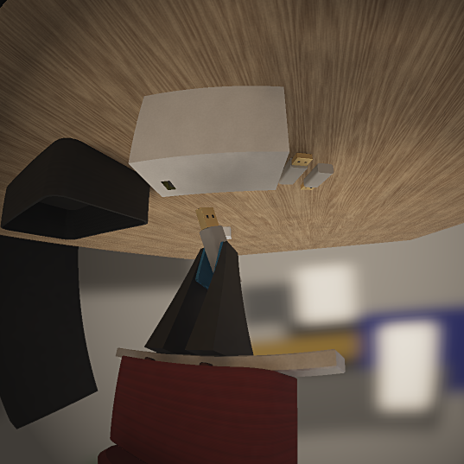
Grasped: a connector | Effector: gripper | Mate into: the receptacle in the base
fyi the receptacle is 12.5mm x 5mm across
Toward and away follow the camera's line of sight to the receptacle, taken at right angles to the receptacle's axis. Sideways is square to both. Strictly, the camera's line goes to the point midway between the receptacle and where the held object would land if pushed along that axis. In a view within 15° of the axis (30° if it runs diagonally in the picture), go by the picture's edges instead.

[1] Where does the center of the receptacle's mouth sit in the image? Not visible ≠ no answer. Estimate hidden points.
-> (168, 185)
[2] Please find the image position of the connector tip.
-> (204, 208)
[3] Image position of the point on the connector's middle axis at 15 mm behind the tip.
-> (212, 233)
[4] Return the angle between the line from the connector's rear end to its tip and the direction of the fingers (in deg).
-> 45 degrees
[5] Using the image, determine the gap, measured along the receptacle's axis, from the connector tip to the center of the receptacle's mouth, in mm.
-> 9 mm
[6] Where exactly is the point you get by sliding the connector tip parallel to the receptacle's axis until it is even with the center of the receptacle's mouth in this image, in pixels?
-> (204, 194)
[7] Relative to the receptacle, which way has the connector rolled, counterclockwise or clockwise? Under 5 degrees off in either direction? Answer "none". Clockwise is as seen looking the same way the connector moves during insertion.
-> Counterclockwise
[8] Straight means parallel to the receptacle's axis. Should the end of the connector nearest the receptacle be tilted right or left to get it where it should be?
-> right
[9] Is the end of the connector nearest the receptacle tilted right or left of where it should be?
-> left
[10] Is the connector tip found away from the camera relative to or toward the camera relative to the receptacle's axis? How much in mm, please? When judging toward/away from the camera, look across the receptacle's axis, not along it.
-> Away, 13 mm
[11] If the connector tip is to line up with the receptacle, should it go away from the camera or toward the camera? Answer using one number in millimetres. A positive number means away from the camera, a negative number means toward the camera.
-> -13
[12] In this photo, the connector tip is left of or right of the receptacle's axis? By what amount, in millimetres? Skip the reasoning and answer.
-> Right, 20 mm
